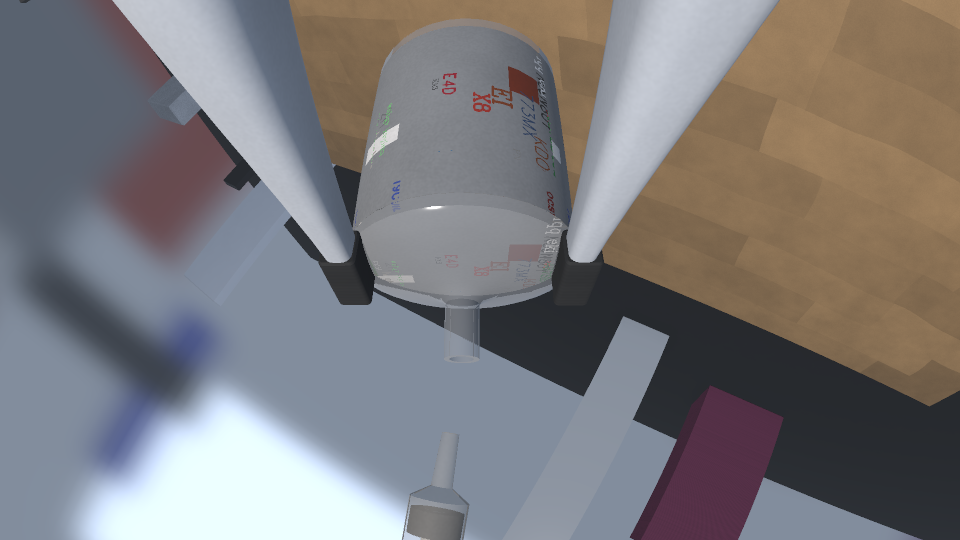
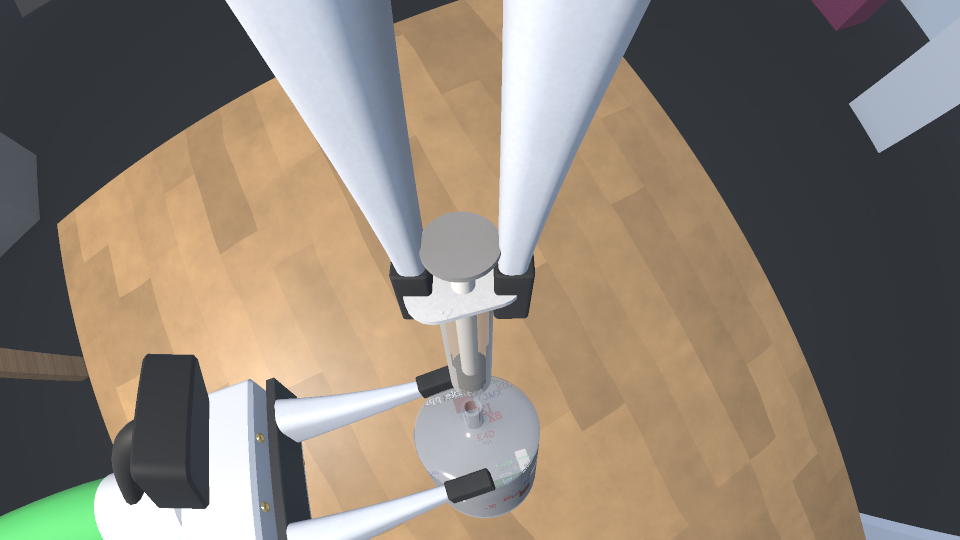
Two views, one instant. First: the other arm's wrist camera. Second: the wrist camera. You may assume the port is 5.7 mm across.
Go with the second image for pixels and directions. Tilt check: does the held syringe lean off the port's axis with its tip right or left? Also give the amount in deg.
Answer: left, 2 deg
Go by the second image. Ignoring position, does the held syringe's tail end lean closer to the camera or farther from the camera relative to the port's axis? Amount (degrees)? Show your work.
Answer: Tip at (472, 391)
50 mm back along its center line: (467, 332)
If it were straight, that would be at (456, 310)
The difference has a component of 22.4 px closer to the camera
At about 2.93 px/mm, that's 22.4 / 2.93 = 7.6 mm
Its tail end leans asin(7.6 / 50) = 9° that way, so its tip points farther from the camera
Answer: closer, 9 deg
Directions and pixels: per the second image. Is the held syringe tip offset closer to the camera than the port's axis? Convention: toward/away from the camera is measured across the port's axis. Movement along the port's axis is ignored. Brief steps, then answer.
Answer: The second image: tip at (472, 391), port at (471, 407)
The first image: tip at (450, 433), port at (461, 359)
Let g be the gap along the axis, d the offset away from the second image's camera, and s the offset to the right in the second image
s ≈ 1.6 mm
In the second image it looks 5.5 mm out along the axis: 0.43 g + 0.9 d - 0.01 s = 5.5
In the first image it looks 17.2 mm out along the axis: 0.97 g + 0.01 d + 0.23 s = 17.2
Solving: g = 17.4 mm, d = -2.2 mm
Answer: yes
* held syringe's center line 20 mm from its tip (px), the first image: (436, 517)
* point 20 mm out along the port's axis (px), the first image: (460, 444)
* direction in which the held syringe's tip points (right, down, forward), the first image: [0.16, -0.91, 0.38]
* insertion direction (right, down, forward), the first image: [0.00, -0.92, 0.40]
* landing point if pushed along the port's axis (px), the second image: (476, 411)
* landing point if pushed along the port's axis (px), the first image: (451, 360)
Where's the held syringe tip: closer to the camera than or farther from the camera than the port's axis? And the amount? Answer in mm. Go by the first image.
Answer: farther, 1.4 mm
